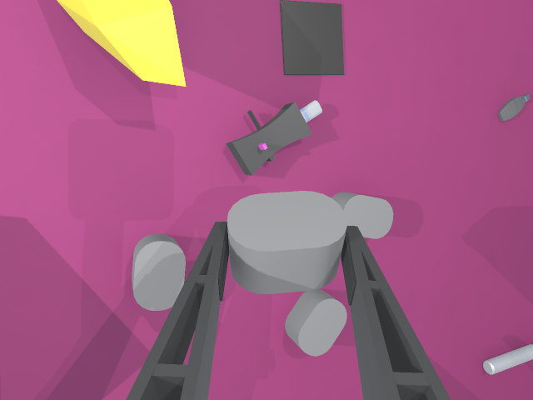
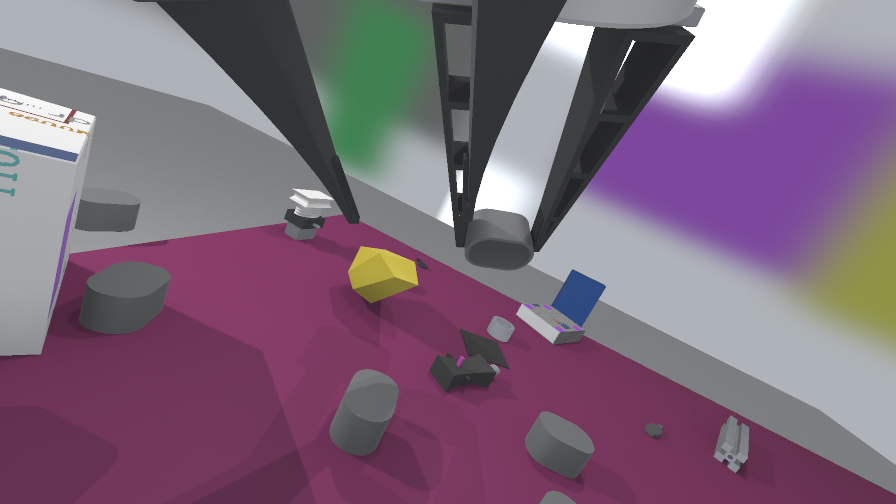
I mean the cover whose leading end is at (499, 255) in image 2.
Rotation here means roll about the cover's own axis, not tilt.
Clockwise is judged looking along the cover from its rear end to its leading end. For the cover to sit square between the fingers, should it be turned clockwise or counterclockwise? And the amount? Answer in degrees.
8° clockwise
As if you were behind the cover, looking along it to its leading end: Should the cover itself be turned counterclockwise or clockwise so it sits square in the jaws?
clockwise
